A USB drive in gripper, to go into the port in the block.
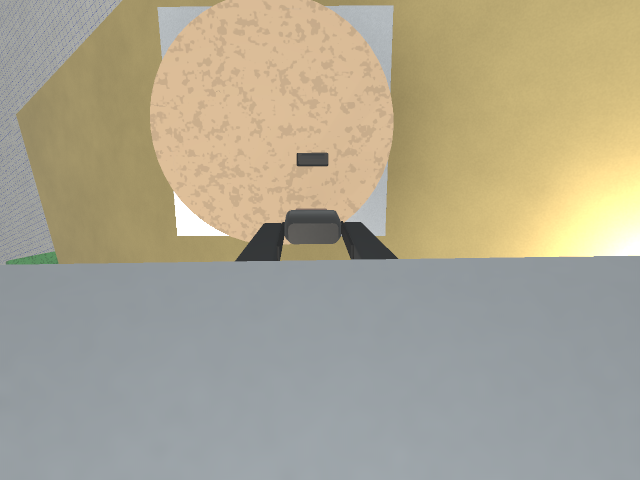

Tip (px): [311, 214]
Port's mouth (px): [312, 159]
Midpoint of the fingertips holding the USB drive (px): [312, 227]
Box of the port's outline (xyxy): [296, 152, 328, 166]
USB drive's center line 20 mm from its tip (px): [312, 225]
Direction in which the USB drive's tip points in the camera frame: [-0.04, -0.24, 0.97]
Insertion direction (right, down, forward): [0.01, -0.24, 0.97]
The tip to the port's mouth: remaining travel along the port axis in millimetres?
Hard to tell when looking along the axis: about 2 to 20 mm. A look from the side would settle it.
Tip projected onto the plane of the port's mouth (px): [311, 210]
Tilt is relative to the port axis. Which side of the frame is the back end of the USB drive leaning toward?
Right
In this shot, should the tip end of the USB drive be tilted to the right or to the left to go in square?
It should be tilted to the right.
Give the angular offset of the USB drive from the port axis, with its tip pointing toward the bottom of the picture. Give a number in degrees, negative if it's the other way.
0
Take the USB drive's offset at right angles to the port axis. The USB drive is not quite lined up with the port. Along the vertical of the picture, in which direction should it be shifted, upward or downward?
Upward
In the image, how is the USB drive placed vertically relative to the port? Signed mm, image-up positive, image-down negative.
-20.3 mm
